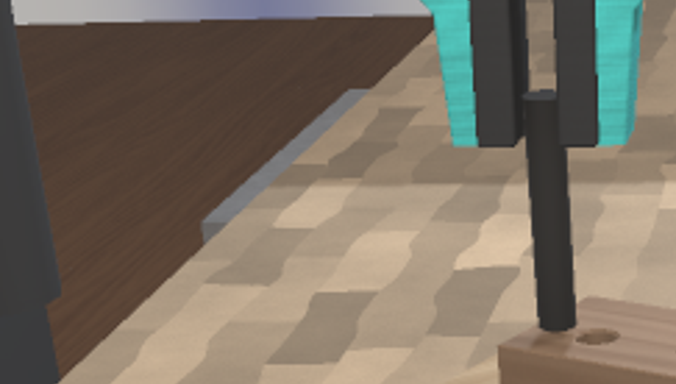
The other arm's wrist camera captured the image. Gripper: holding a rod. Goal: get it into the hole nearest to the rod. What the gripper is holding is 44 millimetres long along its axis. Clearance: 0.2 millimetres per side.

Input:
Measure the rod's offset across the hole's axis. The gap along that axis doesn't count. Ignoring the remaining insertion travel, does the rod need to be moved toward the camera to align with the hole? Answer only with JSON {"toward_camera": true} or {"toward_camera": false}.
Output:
{"toward_camera": true}
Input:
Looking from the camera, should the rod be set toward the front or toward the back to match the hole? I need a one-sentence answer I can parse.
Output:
It should be set toward the front.
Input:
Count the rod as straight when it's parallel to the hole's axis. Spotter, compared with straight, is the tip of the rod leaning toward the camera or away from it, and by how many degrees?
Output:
Away from the camera, 3°
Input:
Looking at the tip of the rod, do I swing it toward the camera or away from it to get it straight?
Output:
Toward
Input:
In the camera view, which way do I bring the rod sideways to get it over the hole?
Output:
To the right
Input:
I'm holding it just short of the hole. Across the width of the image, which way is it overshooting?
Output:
To the left.
